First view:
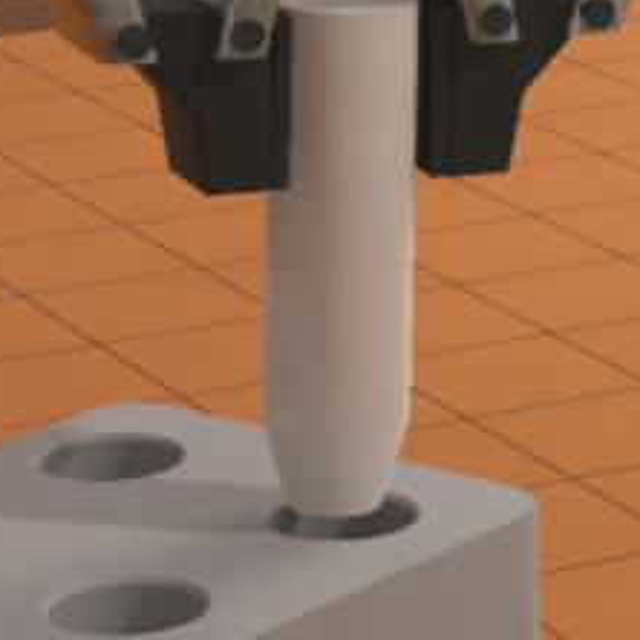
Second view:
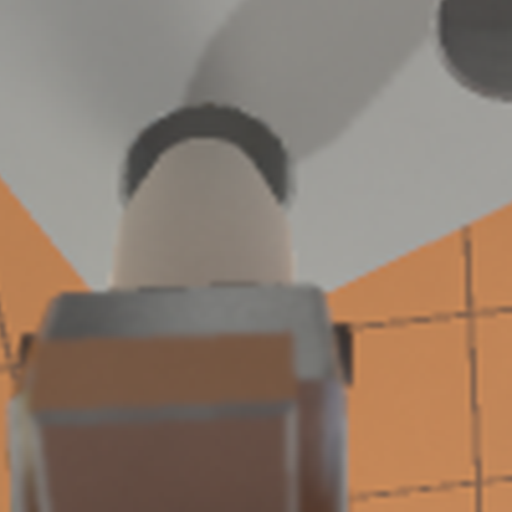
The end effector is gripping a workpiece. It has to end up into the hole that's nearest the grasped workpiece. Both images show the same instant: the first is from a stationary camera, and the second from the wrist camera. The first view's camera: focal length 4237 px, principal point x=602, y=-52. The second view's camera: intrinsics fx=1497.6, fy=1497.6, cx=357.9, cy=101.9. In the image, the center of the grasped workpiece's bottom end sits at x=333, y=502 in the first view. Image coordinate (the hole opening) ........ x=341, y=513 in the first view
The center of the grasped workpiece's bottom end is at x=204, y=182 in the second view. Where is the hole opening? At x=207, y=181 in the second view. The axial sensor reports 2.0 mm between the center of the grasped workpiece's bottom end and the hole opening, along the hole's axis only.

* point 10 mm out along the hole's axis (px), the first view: x=339, y=443
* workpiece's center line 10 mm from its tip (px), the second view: x=203, y=232
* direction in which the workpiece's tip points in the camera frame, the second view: [-0.08, -0.53, 0.84]
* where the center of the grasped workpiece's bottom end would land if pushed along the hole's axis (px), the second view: x=204, y=173
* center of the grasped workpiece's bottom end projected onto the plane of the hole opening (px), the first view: x=333, y=516

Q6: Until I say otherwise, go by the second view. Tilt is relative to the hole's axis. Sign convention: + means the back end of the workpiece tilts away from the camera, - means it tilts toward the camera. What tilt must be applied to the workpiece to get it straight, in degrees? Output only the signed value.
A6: -2

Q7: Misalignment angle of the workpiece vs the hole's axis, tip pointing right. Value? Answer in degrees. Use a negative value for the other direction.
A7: 0
